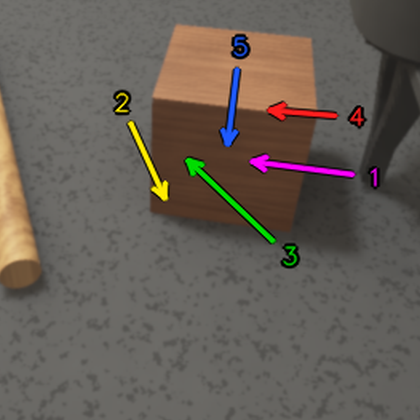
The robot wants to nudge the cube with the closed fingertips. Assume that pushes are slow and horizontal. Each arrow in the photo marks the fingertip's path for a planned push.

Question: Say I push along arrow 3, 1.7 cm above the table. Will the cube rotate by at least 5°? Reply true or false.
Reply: true
